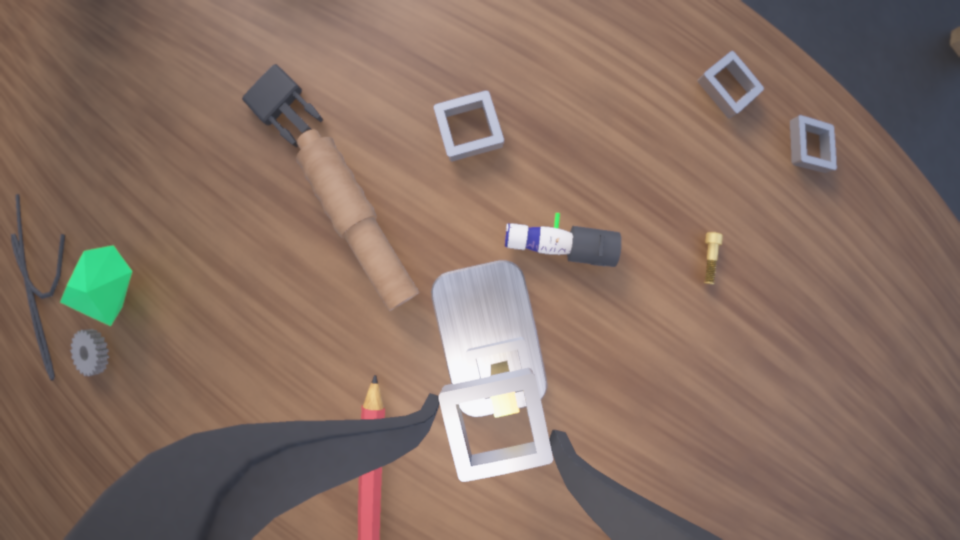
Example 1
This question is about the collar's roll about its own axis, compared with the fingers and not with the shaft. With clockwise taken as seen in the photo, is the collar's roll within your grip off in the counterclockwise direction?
Yes
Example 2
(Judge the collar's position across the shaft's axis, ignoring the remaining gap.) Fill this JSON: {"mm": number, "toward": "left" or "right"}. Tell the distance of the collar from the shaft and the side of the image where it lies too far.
{"mm": 3, "toward": "left"}
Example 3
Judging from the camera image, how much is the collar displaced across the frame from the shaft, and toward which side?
3 mm toward the left
